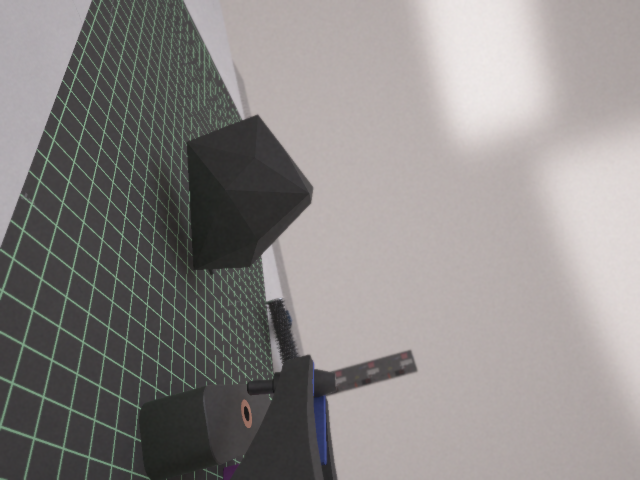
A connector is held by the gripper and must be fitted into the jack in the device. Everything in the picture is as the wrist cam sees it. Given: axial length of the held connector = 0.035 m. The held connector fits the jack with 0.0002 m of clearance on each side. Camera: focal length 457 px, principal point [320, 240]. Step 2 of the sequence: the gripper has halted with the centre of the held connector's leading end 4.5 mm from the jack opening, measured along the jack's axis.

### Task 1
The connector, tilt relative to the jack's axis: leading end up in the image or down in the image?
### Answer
up

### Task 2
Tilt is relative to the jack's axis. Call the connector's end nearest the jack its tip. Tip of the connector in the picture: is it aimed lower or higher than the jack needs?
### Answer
higher
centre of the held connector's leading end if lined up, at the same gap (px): [257, 410]
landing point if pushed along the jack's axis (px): [237, 391]

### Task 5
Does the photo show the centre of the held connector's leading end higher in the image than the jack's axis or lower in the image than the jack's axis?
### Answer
higher

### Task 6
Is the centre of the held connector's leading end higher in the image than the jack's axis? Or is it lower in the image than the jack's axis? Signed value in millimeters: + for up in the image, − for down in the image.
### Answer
9
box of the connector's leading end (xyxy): [246, 383, 249, 393]
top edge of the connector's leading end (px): [247, 383]
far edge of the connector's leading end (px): [249, 387]
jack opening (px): [246, 413]

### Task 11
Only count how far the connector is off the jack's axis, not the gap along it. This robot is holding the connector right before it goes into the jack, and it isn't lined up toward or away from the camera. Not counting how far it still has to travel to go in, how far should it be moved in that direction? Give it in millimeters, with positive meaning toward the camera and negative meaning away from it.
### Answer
-5 mm

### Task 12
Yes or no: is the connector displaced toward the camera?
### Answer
Yes

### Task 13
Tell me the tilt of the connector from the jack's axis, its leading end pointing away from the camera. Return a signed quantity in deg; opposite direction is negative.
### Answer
-6
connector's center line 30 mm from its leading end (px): [324, 382]
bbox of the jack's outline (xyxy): [243, 406, 249, 421]
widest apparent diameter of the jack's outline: 16 px
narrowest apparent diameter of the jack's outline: 5 px
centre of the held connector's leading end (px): [248, 388]
